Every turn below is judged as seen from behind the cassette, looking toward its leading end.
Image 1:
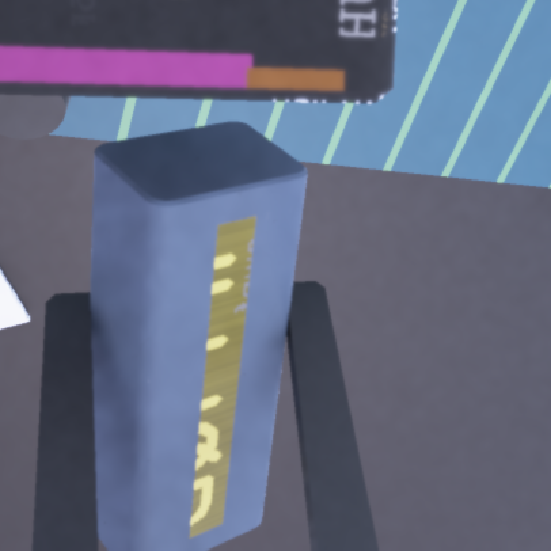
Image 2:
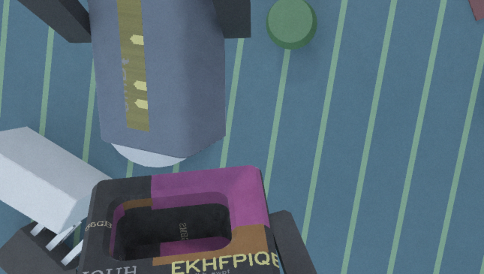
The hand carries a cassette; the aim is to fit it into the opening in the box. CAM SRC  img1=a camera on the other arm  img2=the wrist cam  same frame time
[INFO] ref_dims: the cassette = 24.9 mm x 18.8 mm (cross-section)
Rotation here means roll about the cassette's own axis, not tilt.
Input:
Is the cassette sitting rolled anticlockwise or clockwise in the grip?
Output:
clockwise
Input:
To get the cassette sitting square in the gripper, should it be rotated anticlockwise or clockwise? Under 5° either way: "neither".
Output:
anticlockwise
